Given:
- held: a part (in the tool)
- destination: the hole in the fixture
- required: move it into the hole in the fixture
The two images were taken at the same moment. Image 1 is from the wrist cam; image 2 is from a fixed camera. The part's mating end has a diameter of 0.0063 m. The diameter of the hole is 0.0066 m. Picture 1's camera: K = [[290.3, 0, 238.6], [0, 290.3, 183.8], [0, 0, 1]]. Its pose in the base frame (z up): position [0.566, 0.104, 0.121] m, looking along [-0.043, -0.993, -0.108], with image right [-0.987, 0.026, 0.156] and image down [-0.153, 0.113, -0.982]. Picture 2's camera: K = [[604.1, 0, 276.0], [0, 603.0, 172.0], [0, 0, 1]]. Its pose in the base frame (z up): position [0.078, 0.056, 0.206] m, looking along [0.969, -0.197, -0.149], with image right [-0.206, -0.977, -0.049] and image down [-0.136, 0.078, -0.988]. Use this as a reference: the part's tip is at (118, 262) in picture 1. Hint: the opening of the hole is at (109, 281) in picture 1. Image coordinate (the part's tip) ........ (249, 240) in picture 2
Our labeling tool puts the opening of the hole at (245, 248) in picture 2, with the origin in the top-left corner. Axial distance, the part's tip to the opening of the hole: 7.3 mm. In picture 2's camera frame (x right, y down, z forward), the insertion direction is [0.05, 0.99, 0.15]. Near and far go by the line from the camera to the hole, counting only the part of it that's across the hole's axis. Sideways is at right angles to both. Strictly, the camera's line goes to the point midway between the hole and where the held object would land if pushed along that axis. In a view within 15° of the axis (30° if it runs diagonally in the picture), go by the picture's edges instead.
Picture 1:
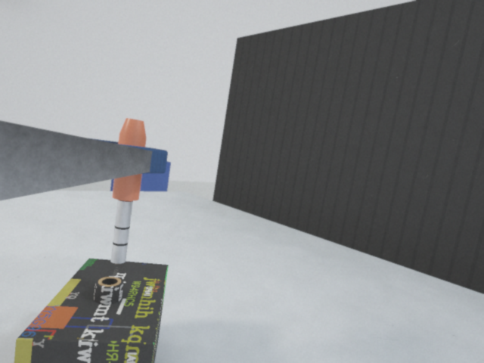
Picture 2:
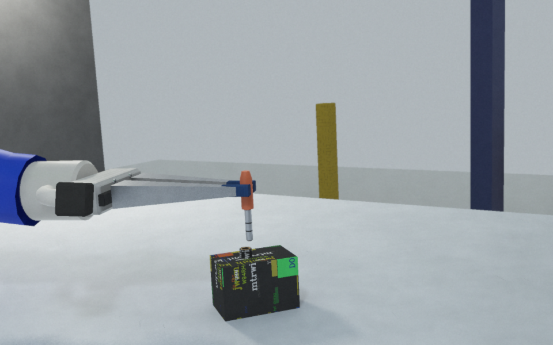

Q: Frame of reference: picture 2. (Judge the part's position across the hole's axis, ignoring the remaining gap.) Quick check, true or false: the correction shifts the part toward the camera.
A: False
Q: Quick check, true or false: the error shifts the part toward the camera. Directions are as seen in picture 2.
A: True
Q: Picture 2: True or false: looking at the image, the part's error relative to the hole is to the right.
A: True
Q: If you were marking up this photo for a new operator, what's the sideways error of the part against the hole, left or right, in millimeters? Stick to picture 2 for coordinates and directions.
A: Right, 4.1 mm
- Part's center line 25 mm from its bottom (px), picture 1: (124, 209)
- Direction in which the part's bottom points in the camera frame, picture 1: [-0.16, 0.98, 0.11]
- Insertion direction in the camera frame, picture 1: [-0.16, 0.98, 0.11]
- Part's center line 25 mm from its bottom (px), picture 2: (248, 213)
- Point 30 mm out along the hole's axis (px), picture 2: (243, 216)
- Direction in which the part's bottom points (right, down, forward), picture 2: [0.05, 0.99, 0.15]
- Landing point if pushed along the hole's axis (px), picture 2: (250, 248)
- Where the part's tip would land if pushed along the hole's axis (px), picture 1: (116, 278)
